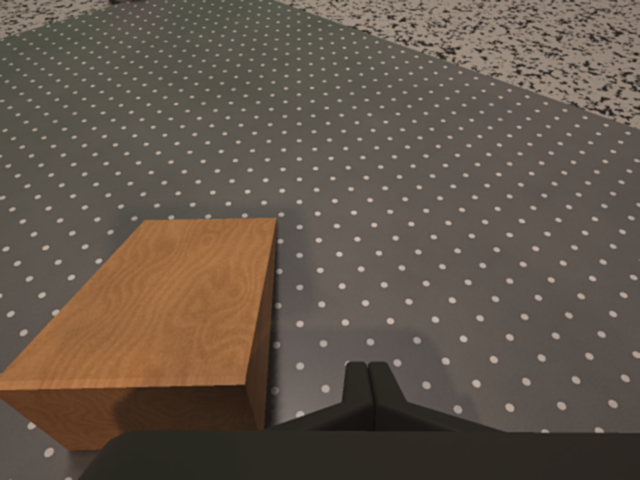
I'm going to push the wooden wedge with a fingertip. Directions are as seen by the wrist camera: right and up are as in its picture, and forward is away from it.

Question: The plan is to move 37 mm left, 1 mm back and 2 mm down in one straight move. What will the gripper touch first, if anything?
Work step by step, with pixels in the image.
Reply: Path of the gripper's tip: (366, 394) to (228, 402)
Height above the table: 15 mm to 15 mm
After 21 mm, a finger hits the wooden wedge at (250, 402).
Answer: The wooden wedge

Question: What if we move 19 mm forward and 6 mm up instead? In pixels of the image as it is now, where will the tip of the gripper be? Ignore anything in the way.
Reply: (360, 354)

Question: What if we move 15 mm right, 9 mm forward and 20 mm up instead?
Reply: (413, 316)

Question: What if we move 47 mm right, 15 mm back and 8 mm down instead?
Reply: (569, 448)

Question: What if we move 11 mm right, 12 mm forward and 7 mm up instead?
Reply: (397, 356)

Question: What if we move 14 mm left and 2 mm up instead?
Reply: (314, 389)
